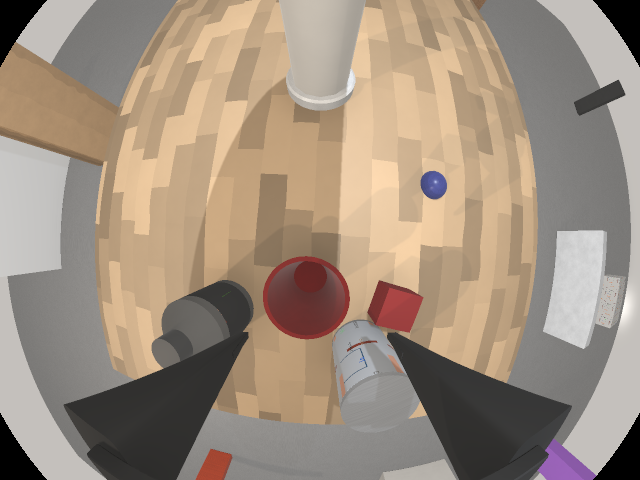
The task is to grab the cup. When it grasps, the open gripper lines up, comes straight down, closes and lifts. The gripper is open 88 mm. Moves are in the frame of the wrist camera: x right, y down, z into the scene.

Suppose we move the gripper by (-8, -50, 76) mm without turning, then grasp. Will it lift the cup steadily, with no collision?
No.

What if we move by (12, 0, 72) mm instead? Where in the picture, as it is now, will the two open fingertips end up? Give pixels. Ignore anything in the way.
(284, 304) and (377, 304)

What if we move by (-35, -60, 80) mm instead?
(237, 240) and (328, 240)
